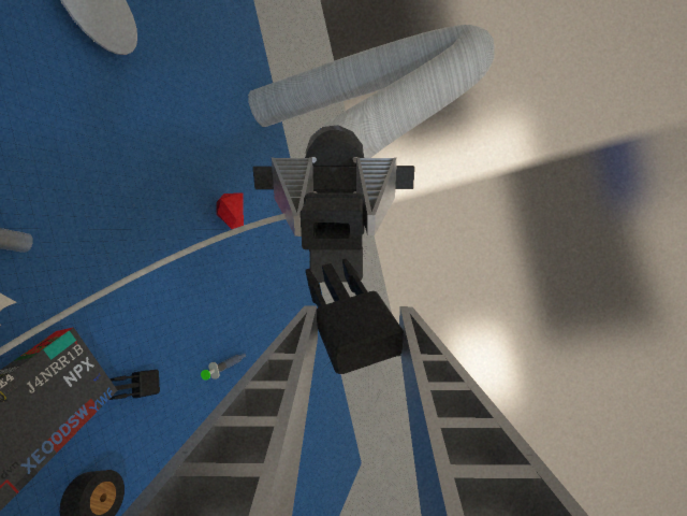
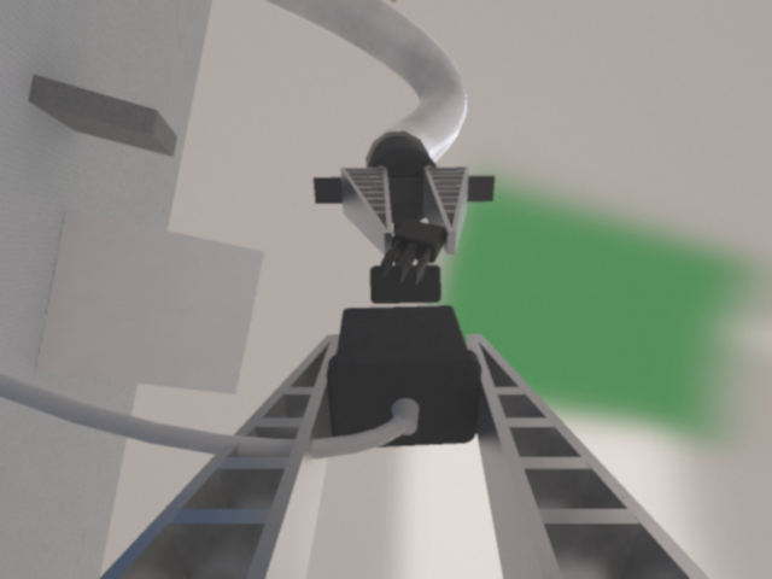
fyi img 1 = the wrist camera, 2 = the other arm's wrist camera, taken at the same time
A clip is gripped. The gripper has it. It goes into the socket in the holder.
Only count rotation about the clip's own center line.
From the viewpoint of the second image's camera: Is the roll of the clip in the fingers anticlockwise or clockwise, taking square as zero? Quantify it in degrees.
clockwise, 6°

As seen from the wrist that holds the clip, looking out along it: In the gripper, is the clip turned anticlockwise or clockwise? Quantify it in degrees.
anticlockwise, 6°

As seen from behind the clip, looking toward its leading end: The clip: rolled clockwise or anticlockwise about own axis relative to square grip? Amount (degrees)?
anticlockwise, 6°

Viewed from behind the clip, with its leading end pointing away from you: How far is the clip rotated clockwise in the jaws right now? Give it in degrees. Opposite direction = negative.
-6

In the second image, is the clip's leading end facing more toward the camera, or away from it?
toward
